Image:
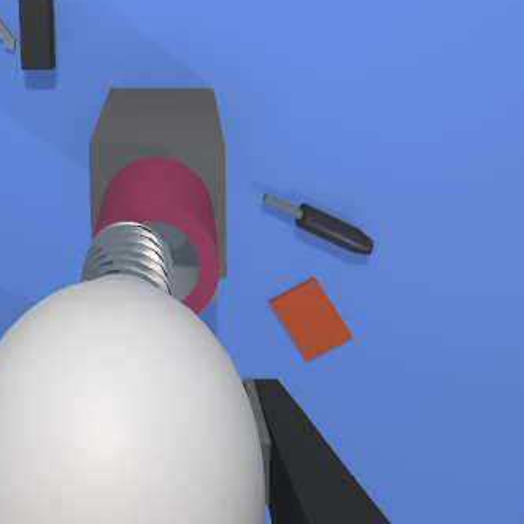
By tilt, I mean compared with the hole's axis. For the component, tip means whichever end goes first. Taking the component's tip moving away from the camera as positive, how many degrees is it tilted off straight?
2°
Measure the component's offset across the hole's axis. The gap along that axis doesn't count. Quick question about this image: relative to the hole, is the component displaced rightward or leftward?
It's displaced leftward.
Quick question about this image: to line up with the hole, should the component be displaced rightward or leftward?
It should be displaced rightward.
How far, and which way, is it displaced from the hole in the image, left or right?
7.3 mm left
